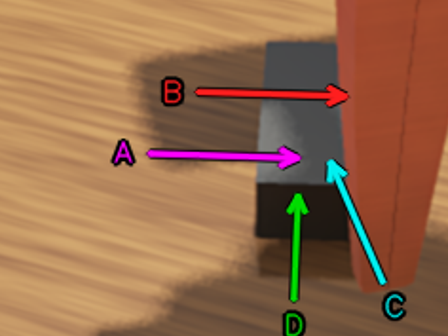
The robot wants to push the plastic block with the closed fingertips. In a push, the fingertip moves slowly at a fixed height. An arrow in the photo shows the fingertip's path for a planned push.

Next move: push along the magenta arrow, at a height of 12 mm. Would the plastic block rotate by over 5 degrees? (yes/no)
yes

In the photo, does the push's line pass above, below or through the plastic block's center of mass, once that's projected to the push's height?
Below it

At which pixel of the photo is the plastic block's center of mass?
[314, 136]

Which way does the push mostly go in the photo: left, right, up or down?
right
